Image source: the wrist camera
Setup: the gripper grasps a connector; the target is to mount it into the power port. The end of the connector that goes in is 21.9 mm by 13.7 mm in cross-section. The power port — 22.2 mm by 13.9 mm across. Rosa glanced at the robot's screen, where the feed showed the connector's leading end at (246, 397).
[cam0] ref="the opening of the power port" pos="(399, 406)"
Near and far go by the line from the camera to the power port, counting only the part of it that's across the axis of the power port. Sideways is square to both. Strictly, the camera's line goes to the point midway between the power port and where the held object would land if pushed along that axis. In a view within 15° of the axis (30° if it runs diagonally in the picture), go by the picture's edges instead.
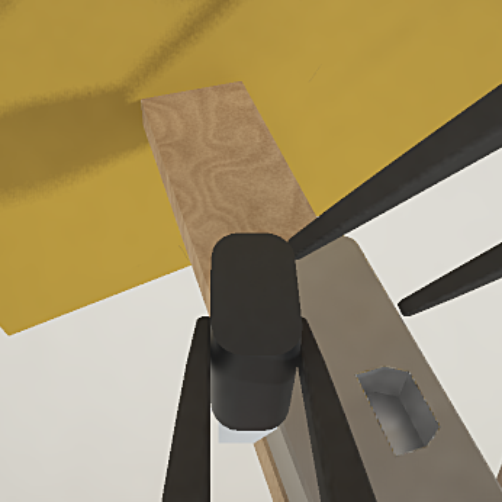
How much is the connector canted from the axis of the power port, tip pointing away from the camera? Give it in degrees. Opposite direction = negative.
1

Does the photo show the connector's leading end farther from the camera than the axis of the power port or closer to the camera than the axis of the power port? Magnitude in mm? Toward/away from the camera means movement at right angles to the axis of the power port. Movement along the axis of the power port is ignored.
17 mm closer

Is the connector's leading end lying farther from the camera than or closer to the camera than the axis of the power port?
Closer

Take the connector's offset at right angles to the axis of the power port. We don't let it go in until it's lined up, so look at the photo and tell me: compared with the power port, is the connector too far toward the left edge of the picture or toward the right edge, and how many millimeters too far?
Toward the left edge, 36 mm

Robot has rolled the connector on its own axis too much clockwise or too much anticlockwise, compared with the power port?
clockwise

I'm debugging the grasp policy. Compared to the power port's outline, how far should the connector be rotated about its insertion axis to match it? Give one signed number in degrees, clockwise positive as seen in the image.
-17°
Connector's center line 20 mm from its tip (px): (249, 356)
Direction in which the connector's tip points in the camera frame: [0.00, 0.71, 0.70]
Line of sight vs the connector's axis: 25°
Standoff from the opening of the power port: 12 mm
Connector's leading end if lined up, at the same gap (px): (409, 383)
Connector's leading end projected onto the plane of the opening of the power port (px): (244, 419)
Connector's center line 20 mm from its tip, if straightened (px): (249, 354)
